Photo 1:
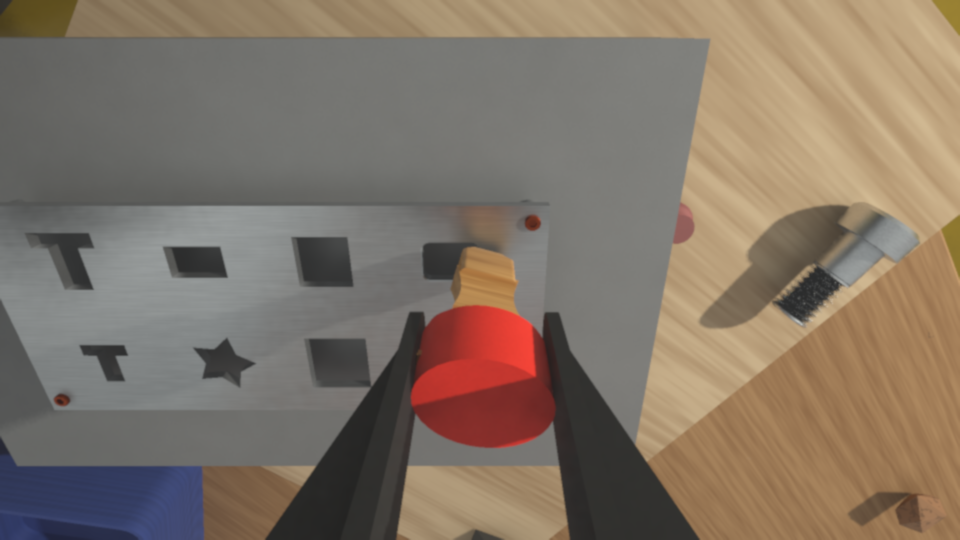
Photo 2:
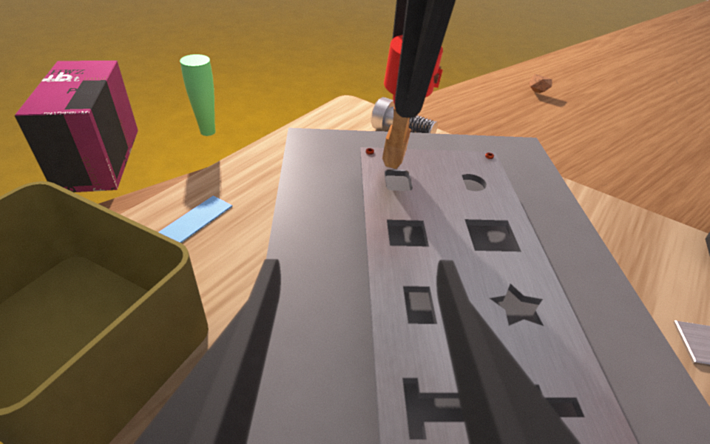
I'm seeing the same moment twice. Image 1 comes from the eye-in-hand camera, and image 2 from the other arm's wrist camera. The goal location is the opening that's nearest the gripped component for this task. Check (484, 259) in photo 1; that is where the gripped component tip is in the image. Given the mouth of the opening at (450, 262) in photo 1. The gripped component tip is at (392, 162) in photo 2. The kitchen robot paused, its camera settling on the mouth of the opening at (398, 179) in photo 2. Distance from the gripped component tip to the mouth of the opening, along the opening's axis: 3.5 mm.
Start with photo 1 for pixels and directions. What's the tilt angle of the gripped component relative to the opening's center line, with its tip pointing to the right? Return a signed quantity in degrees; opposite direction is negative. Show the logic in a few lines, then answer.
Tip at (484, 259)
50 mm back along its center line: (483, 356)
If it were straight, that would be at (486, 346)
The difference has a component of 1.3 px to the left
At about 4.14 px/mm, that's 1.3 / 4.14 = 0.3 mm
Its back end leans asin(0.3 / 50) = 0° that way
Answer: 0

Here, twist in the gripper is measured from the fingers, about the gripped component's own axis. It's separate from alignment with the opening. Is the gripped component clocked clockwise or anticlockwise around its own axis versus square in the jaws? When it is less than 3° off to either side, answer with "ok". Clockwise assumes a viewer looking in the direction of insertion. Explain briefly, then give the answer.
Across its tip, its midline runs from (468, 255) to (499, 263)
Square in the fingers, that would run from (468, 259) to (500, 259)
So it's rolled about 16° clockwise
Answer: clockwise

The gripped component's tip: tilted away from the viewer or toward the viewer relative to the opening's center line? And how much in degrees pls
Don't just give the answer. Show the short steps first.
If it were straight, the gripped component would be seen about 25° from end-on
It's seen about 28° from end-on
Its back end leans 28 - 25 = 3° away from the viewer, so its tip points toward the viewer
Answer: 3° toward

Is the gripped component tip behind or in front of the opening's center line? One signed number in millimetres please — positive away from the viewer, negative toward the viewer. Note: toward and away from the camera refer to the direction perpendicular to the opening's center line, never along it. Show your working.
Photo 1: tip at (484, 259), opening at (450, 262)
Photo 2: tip at (392, 162), opening at (398, 179)
Let g be the gap along the axis, d the offset away from photo 1's camera, and s the offset to the right in photo 1
s ≈ 11.3 mm
In photo 1 it looks -2.3 mm out along the axis: 0.43 g + 0.9 d - 0.07 s = -2.3
In photo 2 it looks 9.1 mm out along the axis: 0.82 g + 0.07 d + 0.57 s = 9.1
Solving: g = 3.5 mm, d = -3.4 mm
Answer: -3.4

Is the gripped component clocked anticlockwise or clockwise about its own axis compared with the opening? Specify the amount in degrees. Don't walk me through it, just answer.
16° clockwise

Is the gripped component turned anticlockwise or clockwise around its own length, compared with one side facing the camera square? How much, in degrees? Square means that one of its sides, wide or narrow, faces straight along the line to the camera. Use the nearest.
16° clockwise

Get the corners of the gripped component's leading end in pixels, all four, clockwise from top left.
(471, 246), (502, 254), (496, 272), (466, 265)

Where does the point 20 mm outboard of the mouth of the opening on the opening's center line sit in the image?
(446, 290)

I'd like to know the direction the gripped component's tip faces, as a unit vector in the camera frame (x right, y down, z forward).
[0.01, -0.48, 0.87]

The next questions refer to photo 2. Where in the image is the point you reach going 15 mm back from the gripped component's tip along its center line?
(397, 140)

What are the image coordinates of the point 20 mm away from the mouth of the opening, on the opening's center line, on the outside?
(403, 149)

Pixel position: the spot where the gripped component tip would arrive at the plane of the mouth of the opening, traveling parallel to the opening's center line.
(391, 167)

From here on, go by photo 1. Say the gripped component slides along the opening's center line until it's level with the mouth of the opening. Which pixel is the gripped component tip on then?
(484, 255)

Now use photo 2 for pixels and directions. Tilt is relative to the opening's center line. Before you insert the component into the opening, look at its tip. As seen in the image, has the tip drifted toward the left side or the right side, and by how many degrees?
The left side, 3 degrees

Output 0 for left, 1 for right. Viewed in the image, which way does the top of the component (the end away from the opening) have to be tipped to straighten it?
0
